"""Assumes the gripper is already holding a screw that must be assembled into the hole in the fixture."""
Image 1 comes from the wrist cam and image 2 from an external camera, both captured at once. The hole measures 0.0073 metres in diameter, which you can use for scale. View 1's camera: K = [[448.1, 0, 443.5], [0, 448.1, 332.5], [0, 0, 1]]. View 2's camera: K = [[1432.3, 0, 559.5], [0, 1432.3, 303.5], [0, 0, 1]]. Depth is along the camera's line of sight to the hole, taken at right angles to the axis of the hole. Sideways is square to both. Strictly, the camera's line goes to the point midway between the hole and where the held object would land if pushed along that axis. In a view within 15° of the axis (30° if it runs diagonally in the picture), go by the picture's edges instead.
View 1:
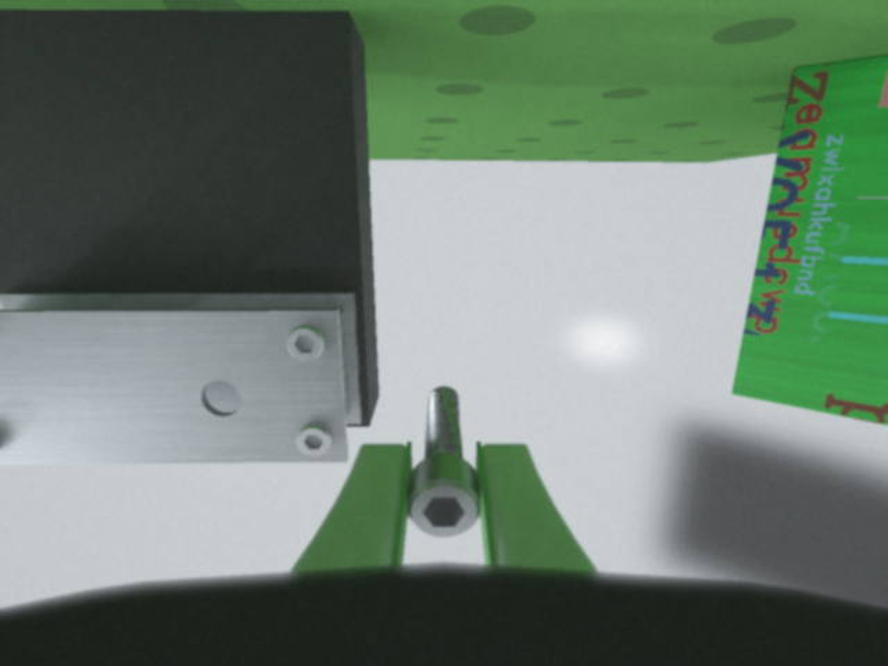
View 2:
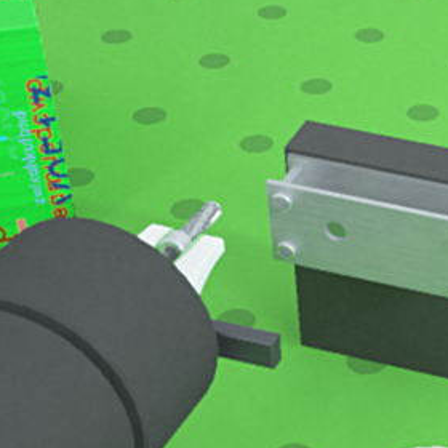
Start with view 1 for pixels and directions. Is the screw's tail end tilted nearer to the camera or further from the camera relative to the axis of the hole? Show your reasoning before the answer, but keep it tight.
If it were straight, the screw would be seen about 24° from end-on
It's seen about 29° from end-on
Its tail end leans 29 - 24 = 5° further from the camera, so its tip points nearer to the camera
Answer: further
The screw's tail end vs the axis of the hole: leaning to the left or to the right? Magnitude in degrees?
right, 2°
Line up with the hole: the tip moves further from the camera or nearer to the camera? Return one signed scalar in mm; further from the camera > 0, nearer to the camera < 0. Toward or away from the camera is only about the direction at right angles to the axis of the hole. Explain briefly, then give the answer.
View 1: tip at (443, 399), hole at (220, 398)
View 2: tip at (213, 209), hole at (335, 231)
Let g be the gap along the axis, d the offset away from view 1's camera, and s the offset to the right in view 1
s ≈ 35.6 mm
In view 1 it looks -25.2 mm out along the axis: 0.57 g + 0.78 d - 0.28 s = -25.2
In view 2 it looks 16.1 mm out along the axis: 0.68 g - 0.73 d = 16.1
Solving: g = 1.5 mm, d = -20.6 mm
Answer: 20.6
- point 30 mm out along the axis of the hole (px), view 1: (104, 502)
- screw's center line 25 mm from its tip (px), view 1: (443, 494)
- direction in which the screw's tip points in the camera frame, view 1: [0.00, -0.36, 0.93]
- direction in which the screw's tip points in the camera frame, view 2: [0.25, -0.53, 0.81]
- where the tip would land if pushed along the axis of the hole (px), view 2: (215, 206)
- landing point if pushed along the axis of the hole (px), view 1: (443, 396)
